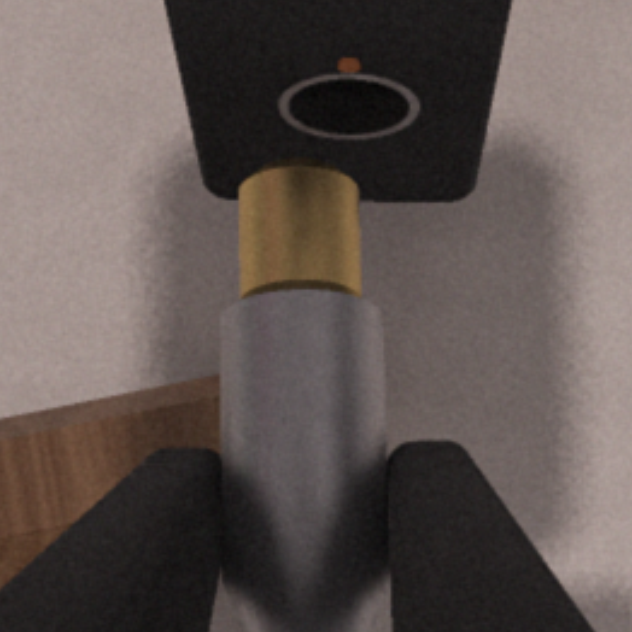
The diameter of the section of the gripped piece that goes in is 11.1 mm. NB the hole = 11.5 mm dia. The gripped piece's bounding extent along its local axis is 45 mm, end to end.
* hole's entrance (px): (349, 107)
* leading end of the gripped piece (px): (298, 176)
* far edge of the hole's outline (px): (347, 134)
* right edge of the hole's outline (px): (409, 108)
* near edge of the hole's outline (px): (350, 78)
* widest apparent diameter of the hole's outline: 122 px
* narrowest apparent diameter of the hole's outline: 56 px
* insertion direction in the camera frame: [0.01, -0.98, 0.20]
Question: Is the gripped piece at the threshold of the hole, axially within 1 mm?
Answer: no
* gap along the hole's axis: 7.7 mm
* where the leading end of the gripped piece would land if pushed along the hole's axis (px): (299, 100)
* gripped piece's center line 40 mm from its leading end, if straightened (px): (291, 605)
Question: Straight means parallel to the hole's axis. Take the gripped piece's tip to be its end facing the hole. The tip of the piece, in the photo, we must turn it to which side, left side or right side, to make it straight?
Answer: right
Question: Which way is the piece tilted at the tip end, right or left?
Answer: Left
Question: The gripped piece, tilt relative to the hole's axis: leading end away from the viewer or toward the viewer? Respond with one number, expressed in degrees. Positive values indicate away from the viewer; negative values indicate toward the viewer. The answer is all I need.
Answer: 2
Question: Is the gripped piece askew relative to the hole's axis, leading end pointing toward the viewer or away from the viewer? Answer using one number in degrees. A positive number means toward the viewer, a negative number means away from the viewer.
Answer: -2
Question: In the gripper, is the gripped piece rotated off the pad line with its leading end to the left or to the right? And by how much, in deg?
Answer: 0°
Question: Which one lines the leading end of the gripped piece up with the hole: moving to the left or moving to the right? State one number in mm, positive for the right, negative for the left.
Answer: 4.6
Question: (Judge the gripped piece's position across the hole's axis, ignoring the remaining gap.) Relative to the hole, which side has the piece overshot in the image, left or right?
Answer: Left
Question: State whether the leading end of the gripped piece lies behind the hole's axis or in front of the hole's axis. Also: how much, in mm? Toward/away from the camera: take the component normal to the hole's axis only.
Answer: in front, 1.3 mm
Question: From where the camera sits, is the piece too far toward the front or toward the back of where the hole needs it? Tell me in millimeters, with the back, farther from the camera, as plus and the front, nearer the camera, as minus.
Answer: -1.3 mm
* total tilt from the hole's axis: 3°
